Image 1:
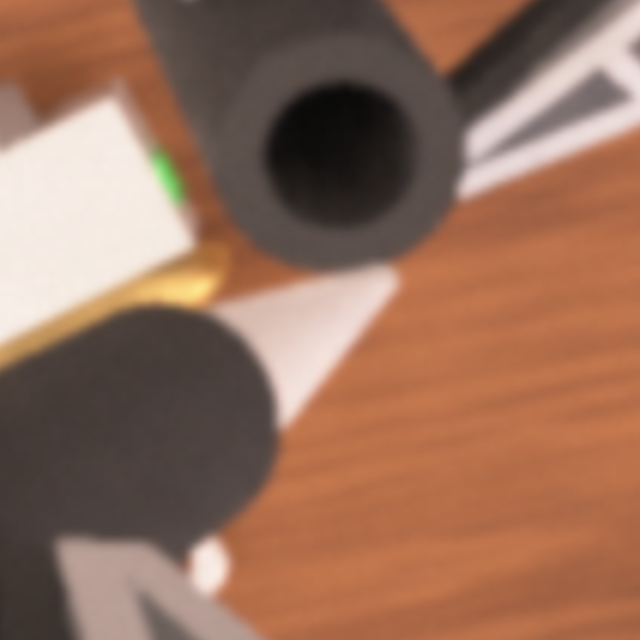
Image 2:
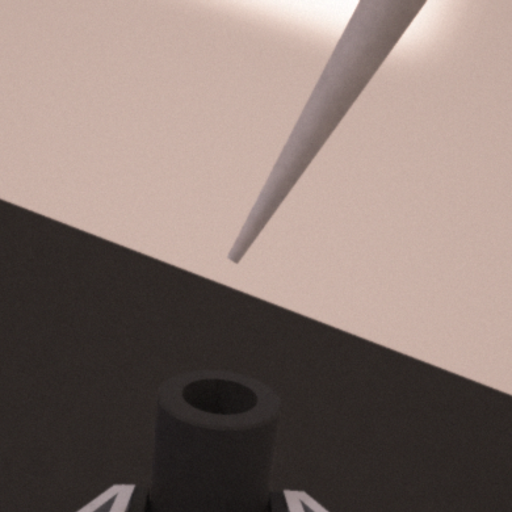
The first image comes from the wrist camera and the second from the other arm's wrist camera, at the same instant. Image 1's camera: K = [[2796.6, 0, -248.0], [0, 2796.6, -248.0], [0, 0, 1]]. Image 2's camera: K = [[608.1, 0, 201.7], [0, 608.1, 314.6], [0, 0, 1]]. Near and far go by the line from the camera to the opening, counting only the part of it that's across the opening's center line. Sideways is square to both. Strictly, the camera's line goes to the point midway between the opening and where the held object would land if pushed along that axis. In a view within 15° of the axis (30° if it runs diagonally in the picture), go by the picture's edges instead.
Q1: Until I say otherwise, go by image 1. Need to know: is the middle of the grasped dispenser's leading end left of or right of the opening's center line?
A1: Left
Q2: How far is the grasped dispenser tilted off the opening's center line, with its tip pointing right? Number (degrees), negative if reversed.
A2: 14
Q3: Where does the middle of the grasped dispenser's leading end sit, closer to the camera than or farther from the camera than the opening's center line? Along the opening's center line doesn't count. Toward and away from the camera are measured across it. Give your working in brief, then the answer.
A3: Image 1: tip at [383, 278], opening at [341, 155]
Image 2: tip at [232, 260], opening at [219, 395]
Let g be the gap along the axis, d the offset away from image 1's camera, and s the offset to the right in image 1
s ≈ -1.8 mm
In image 1 it looks 8.0 mm out along the axis: 0.37 g + 0.93 d + 0.01 s = 8.0
In image 2 it looks 18.6 mm out along the axis: 0.89 g + 0.11 d - 0.44 s = 18.6
Solving: g = 19.9 mm, d = 0.7 mm
Final answer: Farther
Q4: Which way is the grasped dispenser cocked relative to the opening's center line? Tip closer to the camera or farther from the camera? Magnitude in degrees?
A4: Farther, 23°
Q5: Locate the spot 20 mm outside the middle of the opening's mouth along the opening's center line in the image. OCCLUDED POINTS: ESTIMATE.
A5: [402, 256]
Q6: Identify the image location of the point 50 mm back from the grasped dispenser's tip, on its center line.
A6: [166, 417]
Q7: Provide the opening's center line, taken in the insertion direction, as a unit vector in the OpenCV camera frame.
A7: [0.01, -0.18, 0.98]
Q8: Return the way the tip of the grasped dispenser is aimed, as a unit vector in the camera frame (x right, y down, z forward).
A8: [0.41, 0.04, 0.91]
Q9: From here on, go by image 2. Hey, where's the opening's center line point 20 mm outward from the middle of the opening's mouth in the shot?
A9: [233, 263]
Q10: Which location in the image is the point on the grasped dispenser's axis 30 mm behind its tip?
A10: [353, 62]
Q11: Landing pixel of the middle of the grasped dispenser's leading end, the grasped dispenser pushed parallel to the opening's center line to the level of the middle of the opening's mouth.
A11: [218, 389]
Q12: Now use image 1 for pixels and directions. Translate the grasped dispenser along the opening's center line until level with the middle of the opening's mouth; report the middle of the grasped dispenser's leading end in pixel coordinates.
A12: [324, 175]
